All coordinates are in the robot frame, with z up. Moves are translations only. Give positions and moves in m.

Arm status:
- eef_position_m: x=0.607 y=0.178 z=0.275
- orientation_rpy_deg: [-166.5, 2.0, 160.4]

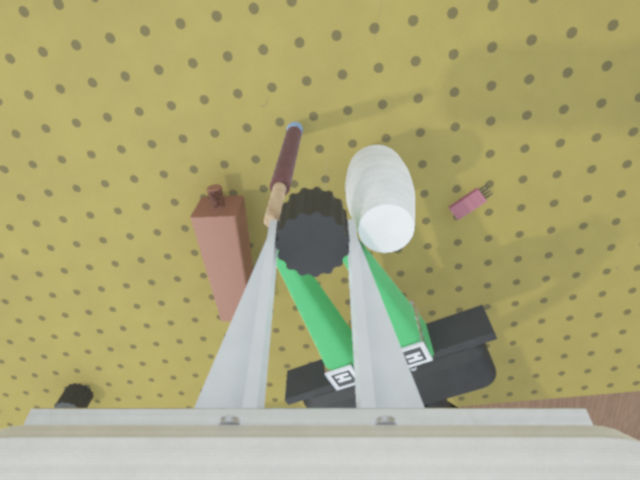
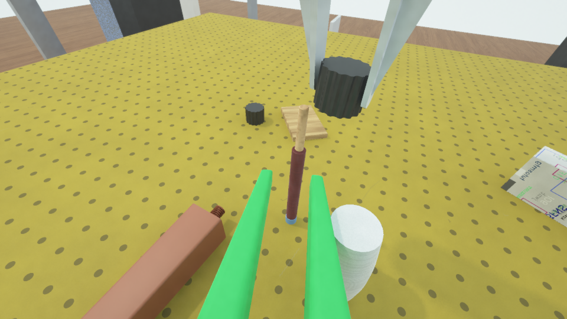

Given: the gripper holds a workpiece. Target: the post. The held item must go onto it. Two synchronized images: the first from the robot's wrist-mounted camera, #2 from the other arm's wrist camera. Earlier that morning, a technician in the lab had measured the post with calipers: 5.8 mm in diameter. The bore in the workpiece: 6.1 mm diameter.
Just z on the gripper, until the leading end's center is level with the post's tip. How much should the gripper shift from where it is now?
x=0.000 y=0.000 z=-0.004

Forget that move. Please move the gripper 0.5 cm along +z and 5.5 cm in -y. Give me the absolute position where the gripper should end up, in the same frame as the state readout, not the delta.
x=0.607 y=0.123 z=0.280
